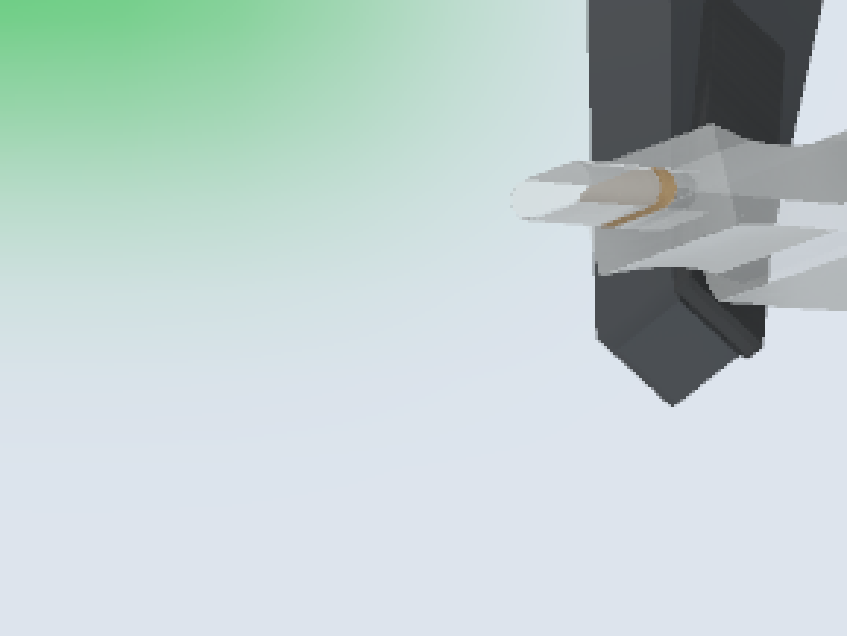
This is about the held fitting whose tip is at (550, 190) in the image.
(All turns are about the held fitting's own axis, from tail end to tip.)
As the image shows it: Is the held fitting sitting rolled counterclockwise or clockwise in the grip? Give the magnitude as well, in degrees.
Clockwise, 17.4°

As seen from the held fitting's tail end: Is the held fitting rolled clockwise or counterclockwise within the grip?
Counterclockwise
